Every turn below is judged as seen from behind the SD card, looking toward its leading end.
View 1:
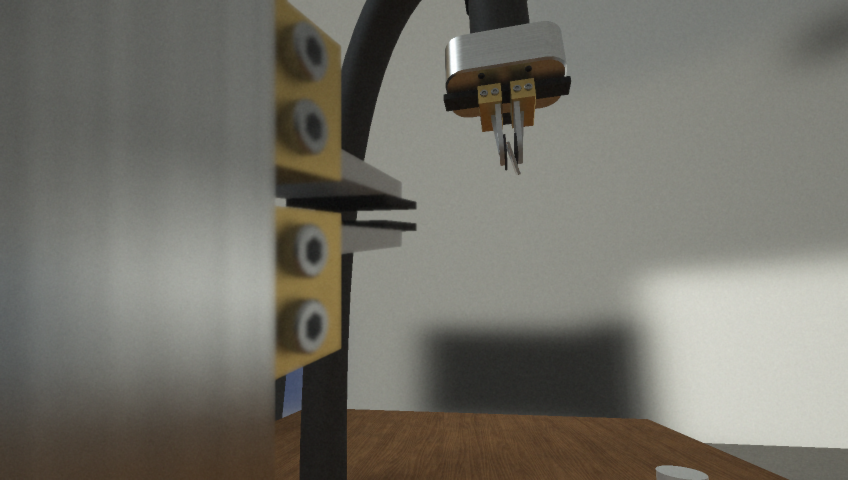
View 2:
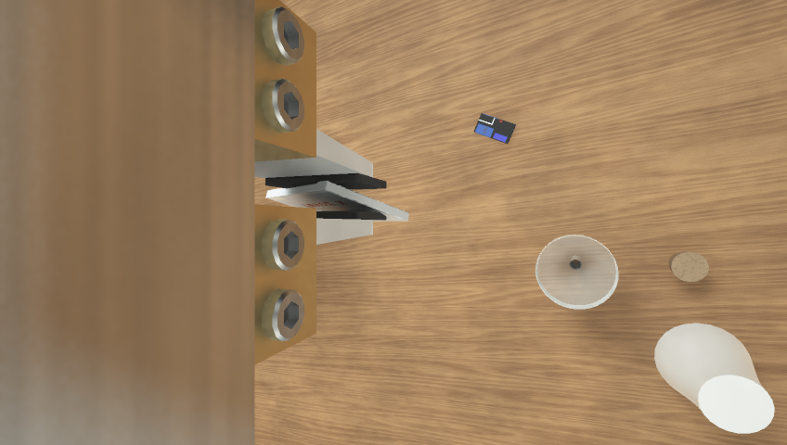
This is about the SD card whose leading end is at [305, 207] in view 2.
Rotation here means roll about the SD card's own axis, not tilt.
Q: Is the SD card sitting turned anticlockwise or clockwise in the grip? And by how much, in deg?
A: 15° clockwise
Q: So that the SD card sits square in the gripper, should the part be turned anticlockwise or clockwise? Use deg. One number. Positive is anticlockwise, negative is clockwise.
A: 15
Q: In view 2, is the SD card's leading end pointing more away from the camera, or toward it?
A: Away
